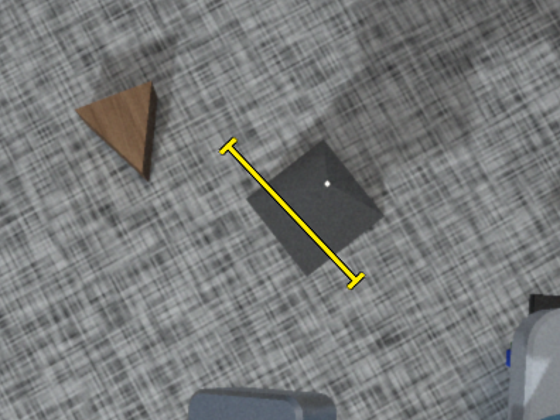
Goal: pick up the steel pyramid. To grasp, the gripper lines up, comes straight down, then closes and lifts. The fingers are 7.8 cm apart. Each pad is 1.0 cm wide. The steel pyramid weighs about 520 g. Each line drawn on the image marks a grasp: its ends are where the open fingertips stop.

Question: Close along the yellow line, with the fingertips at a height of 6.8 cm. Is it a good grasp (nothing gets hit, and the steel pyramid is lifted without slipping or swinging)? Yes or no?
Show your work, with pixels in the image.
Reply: Open fingertips: (228, 146) and (355, 280)
Way in: clear.
Between the pads: nothing. They close 0.7 cm to the side of it.
Answer: No
